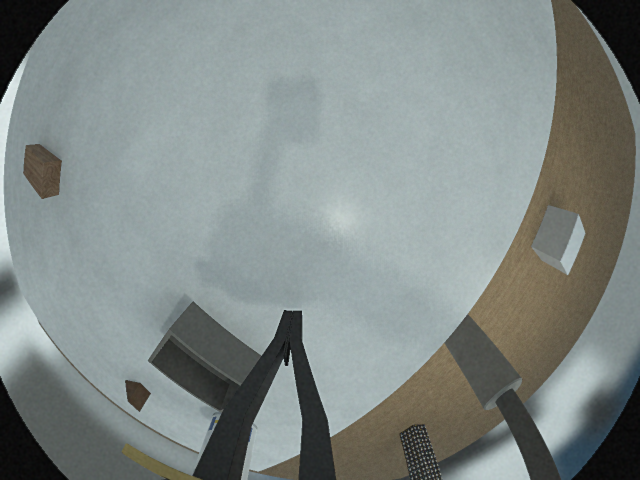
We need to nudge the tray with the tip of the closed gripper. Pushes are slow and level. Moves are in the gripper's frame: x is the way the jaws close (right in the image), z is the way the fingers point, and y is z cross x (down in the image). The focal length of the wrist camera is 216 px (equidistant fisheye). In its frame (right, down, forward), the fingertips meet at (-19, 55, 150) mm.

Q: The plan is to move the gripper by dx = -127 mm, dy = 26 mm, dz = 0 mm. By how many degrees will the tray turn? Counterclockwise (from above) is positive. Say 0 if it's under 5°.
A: 36
